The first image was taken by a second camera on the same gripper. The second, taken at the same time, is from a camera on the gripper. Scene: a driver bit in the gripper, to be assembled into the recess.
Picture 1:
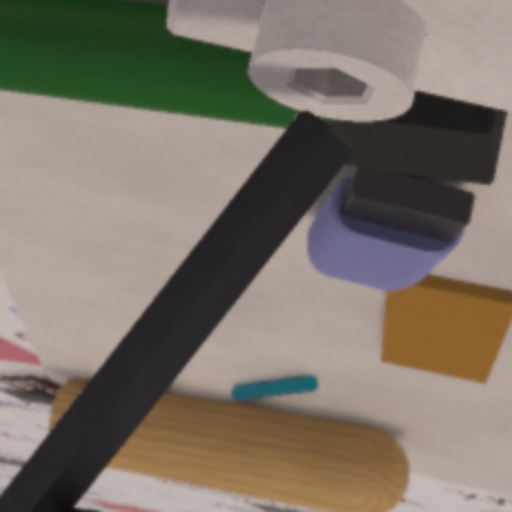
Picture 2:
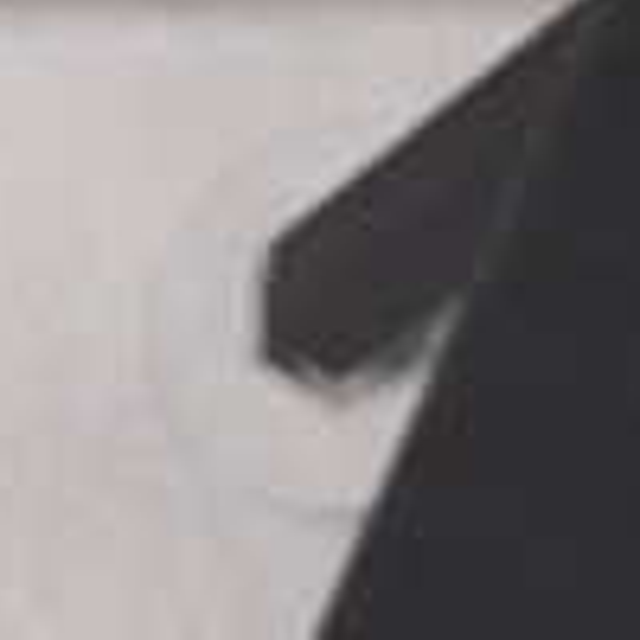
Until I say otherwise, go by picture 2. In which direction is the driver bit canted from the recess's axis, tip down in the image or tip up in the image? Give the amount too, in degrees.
17 degrees down
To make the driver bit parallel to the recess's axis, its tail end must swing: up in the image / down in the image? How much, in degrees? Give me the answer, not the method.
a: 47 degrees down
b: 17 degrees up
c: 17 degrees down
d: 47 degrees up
c
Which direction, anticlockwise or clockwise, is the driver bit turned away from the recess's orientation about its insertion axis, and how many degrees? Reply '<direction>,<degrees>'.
clockwise,5
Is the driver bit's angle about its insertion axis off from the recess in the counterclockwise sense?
No.
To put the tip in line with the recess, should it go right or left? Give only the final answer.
right
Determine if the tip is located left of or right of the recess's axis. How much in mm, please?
0.8 mm left
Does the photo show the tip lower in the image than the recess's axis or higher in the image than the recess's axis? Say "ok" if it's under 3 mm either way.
ok
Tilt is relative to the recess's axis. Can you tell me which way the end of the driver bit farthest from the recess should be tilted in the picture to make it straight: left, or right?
Left
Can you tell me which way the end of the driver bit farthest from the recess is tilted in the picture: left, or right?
Right
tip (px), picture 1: (329, 128)
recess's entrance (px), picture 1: (329, 86)
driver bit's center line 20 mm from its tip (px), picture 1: (193, 301)
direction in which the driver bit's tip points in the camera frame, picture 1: [0.61, -0.79, -0.08]
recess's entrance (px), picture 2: (347, 307)
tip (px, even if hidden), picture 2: (332, 299)
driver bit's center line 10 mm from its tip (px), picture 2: (461, 200)
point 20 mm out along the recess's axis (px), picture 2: (386, 263)
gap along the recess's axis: 3.9 mm
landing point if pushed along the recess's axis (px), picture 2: (326, 307)
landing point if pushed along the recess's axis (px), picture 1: (338, 88)
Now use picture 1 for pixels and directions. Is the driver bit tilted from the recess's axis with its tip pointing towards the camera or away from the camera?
towards
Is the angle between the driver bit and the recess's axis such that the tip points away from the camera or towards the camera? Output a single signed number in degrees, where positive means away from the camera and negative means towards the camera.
-16
